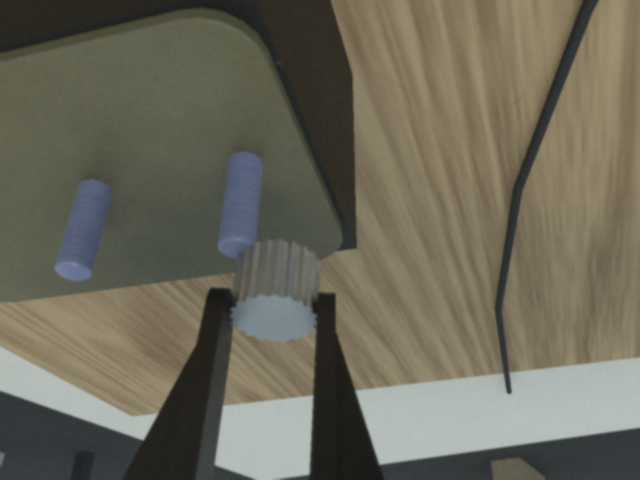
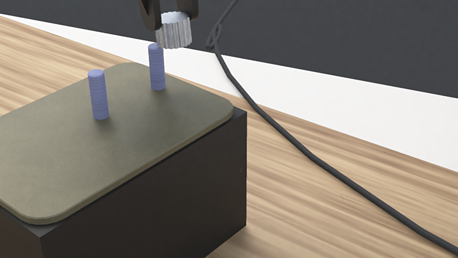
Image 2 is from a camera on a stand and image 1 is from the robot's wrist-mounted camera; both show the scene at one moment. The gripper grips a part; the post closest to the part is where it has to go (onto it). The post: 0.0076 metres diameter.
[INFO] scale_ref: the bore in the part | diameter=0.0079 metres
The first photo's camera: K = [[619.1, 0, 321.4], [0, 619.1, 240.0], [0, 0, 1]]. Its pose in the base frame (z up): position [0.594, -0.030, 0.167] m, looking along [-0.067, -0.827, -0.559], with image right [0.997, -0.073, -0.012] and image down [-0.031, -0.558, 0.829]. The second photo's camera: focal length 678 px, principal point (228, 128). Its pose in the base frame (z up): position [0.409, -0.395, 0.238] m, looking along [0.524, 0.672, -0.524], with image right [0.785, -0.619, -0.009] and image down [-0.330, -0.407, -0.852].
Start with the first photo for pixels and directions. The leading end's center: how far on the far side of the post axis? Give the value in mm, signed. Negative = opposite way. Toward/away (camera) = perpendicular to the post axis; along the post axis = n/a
3
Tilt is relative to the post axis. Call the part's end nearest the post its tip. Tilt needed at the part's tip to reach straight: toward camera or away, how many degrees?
Toward, 5°
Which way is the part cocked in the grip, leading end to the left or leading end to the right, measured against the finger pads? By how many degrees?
0°
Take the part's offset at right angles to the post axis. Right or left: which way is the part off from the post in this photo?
It's off to the right.
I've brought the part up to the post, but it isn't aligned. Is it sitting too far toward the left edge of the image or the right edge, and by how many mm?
The right edge, 9 mm
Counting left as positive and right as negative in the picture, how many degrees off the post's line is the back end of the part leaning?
2°
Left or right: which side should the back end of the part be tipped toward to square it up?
Right
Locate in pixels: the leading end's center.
(278, 265)
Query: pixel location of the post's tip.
(236, 249)
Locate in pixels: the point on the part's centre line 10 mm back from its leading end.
(274, 306)
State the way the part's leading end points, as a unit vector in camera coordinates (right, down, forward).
[0.03, -0.78, 0.63]
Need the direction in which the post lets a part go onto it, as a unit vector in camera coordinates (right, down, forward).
[0.01, -0.83, 0.56]
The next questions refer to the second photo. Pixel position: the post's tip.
(155, 45)
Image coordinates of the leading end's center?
(174, 42)
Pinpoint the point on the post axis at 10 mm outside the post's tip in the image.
(154, 26)
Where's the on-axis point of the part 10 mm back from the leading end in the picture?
(172, 23)
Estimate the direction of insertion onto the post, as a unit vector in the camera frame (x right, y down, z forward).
[0.01, 0.85, 0.52]
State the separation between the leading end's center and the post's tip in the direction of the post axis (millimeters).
1
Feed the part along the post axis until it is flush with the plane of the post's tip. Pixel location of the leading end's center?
(174, 44)
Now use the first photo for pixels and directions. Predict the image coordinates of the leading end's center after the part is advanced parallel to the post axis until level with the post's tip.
(279, 261)
